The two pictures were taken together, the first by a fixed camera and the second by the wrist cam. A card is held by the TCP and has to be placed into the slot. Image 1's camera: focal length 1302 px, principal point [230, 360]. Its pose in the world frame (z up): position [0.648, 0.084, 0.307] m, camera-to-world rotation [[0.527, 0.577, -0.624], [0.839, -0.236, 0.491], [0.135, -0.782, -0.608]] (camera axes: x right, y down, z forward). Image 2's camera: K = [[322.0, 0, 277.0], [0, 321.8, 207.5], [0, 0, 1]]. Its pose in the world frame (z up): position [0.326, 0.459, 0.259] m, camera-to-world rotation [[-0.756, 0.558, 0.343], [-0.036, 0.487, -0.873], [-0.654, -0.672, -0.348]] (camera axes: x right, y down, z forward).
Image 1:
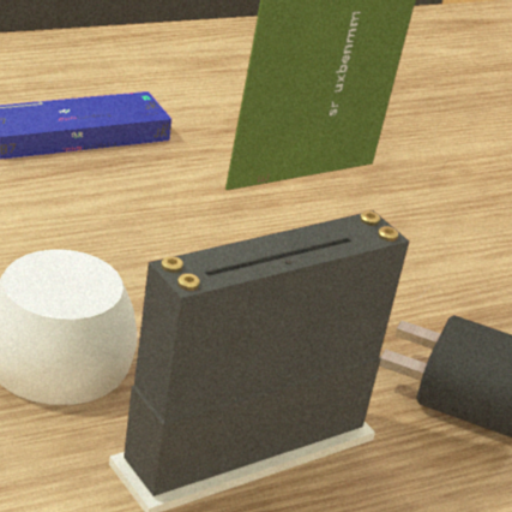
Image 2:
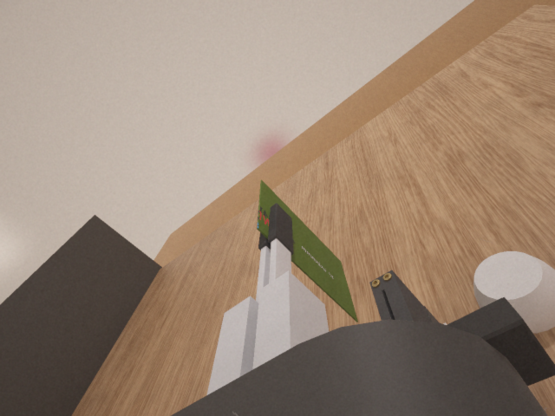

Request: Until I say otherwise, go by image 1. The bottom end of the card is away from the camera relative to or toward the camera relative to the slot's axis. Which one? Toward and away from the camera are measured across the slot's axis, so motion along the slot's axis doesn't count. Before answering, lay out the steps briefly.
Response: Image 1: leading end at [301, 176], slot at [280, 255]
Image 2: leading end at [348, 288], slot at [393, 319]
Let g be the gap along the axis, d the offset away from image 1's camera, and s the offset to the right in image 1
s ≈ 1.6 mm
In image 1 it looks 23.6 mm out along the axis: 0.84 g + 0.54 d = 23.6
In image 2 it looks 30.9 mm out along the axis: 0.68 g - 0.63 d - 0.36 s = 30.9
Solving: g = 35.5 mm, d = -11.6 mm
Final answer: toward
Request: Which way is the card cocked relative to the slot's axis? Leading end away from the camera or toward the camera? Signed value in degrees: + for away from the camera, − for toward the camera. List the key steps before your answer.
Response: If it were straight, the card would be seen about 61° from end-on
It's seen about 63° from end-on
Its back end leans 63 - 61 = 2° away from the camera, so its leading end points toward the camera
Final answer: -2
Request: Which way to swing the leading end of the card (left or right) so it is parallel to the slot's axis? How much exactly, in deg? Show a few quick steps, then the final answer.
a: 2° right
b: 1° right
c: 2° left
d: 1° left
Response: Leading end at [301, 176]
50 mm back along its center line: [338, 13]
If it were straight, that would be at [333, 14]
The difference has a component of 5.3 px right
At about 3.73 px/mm, that's 5.3 / 3.73 = 1.4 mm
Its back end leans asin(1.4 / 50) = 2° that way, so its leading end points left
Final answer: a
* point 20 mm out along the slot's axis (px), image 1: [291, 201]
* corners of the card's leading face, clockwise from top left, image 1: [228, 189], [367, 163], [369, 165], [230, 190]
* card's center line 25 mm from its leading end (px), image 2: [325, 266]
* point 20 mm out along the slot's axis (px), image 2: [376, 302]
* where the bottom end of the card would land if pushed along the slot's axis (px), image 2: [378, 318]
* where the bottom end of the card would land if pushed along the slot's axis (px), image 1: [282, 276]
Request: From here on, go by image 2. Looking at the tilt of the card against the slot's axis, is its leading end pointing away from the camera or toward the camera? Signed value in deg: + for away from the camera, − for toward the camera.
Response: 2
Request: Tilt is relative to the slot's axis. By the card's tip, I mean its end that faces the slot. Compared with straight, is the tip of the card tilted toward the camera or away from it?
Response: The tip is tilted 2° away from the camera.
